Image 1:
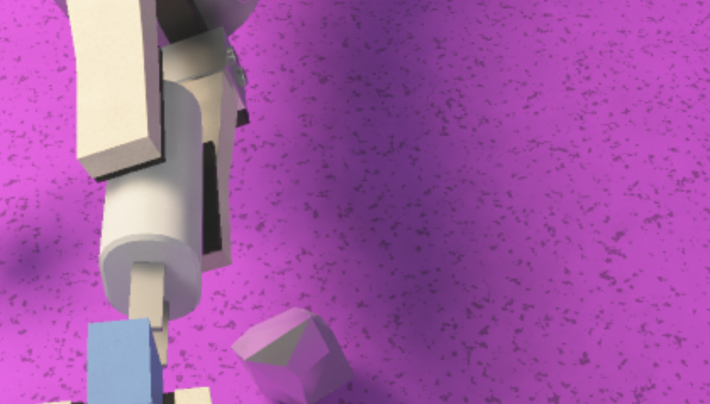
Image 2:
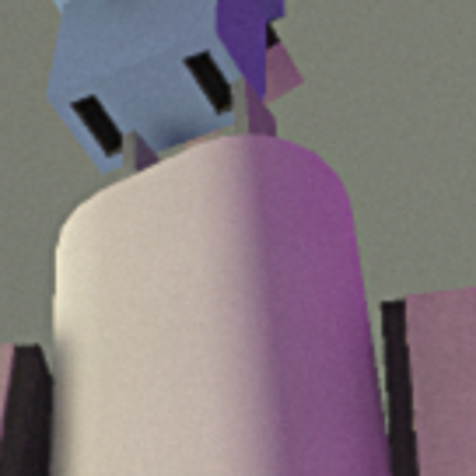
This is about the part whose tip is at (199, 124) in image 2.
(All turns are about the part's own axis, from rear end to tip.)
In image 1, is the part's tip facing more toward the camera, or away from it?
Toward

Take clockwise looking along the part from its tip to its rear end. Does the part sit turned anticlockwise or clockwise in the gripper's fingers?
Clockwise

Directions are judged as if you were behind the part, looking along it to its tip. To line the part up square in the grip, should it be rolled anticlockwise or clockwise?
Clockwise

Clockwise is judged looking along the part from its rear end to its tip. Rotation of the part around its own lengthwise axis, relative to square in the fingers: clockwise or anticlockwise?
Anticlockwise

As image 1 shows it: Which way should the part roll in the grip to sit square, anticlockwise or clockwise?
Anticlockwise
